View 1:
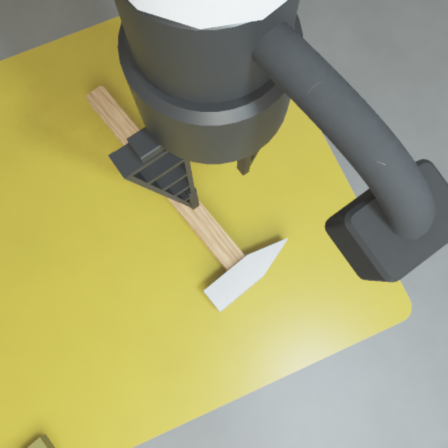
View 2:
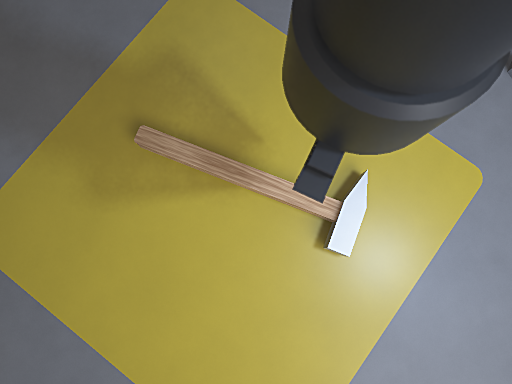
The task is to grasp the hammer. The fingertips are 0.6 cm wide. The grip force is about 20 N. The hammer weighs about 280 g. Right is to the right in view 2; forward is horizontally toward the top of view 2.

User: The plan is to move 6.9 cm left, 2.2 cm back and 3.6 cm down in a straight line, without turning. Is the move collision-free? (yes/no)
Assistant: yes
